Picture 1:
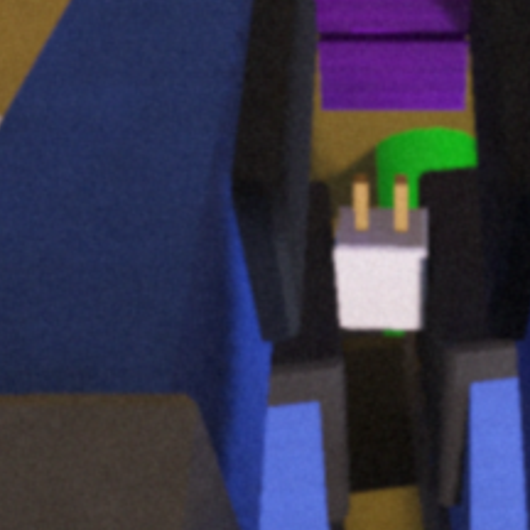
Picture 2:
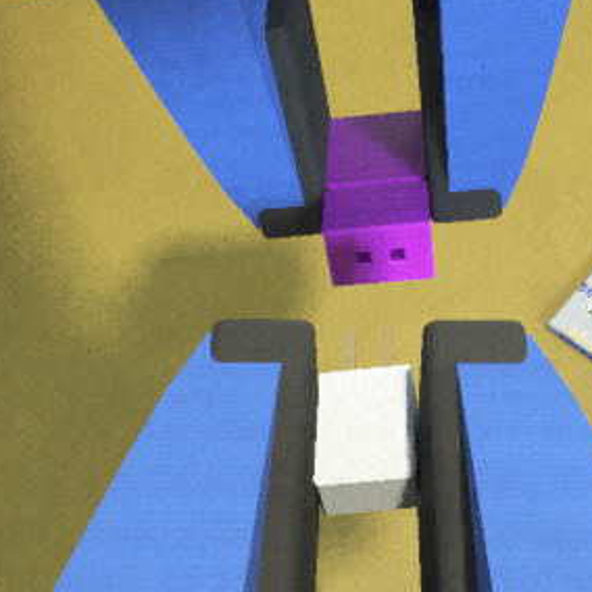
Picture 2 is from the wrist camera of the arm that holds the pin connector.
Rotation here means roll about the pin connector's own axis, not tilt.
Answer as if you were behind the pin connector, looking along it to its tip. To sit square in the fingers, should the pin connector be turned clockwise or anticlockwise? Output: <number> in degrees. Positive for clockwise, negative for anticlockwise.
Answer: 8
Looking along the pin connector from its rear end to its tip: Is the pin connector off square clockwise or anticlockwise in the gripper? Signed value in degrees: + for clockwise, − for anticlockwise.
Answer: -8
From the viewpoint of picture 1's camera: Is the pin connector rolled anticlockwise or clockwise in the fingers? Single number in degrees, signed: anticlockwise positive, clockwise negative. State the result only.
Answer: -8
